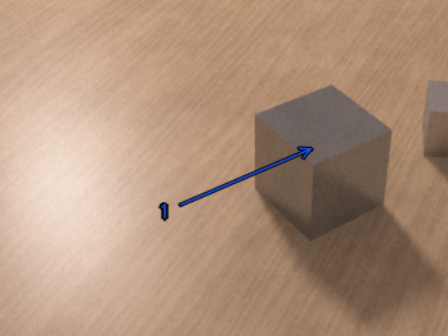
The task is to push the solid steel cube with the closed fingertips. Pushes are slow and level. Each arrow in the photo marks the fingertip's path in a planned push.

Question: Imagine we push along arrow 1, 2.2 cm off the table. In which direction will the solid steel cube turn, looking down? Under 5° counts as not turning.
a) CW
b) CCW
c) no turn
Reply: a
